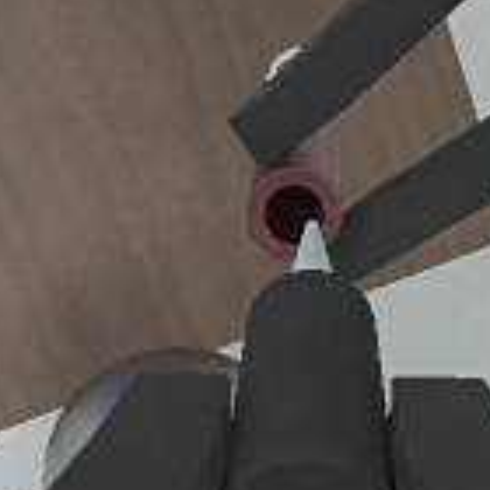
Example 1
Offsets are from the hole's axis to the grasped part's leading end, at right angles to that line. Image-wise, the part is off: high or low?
High

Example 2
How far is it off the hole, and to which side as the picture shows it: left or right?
3.2 mm to the right
